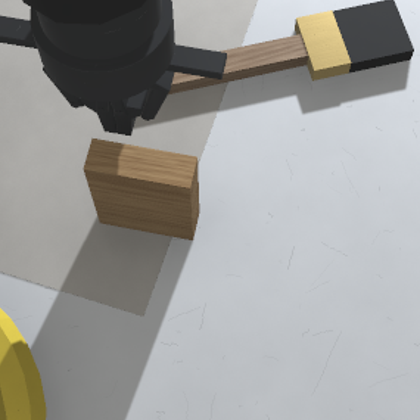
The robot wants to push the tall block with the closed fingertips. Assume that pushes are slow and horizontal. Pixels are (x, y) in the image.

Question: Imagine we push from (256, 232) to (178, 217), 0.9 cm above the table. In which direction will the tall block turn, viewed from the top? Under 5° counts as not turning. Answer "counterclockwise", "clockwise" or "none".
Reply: none
